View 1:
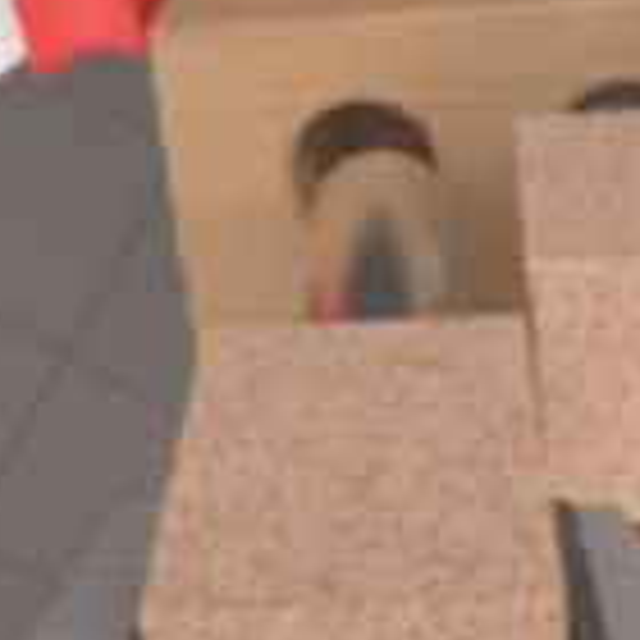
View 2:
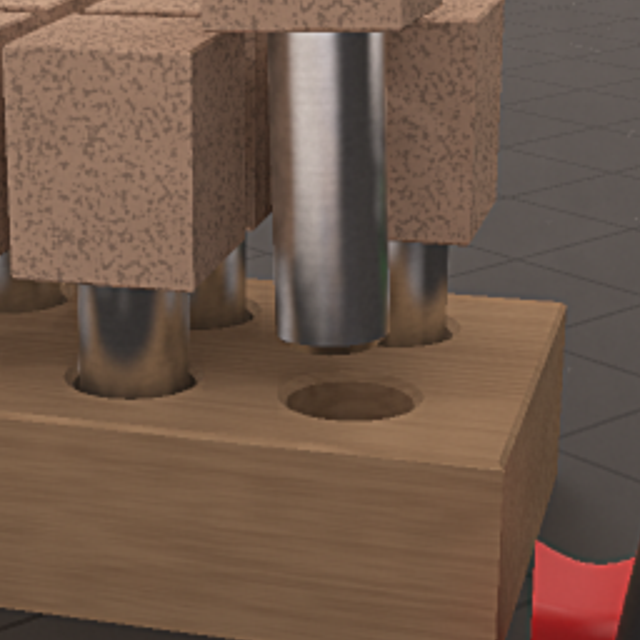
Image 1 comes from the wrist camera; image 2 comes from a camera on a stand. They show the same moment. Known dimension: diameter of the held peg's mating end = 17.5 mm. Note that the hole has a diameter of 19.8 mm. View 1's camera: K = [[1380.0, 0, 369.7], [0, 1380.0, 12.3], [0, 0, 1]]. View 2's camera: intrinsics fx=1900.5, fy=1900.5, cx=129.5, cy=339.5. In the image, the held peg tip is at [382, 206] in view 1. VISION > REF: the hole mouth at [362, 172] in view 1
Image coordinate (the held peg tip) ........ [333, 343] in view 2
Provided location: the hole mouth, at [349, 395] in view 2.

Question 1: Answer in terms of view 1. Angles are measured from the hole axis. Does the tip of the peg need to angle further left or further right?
Further right

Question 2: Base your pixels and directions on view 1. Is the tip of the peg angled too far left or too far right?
Too far left

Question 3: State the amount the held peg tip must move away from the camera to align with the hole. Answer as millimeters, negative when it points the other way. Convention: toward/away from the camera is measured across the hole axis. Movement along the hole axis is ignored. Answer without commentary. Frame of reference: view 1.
-1

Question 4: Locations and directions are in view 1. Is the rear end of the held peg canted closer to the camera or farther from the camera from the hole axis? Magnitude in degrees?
farther, 1°
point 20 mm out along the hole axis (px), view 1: [349, 242]
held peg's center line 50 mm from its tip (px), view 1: [375, 455]
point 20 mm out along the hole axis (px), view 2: [352, 270]
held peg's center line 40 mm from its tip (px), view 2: [327, 83]
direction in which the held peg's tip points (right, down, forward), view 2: [0.05, 0.96, 0.28]
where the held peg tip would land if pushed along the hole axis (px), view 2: [332, 390]
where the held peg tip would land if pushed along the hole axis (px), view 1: [386, 181]
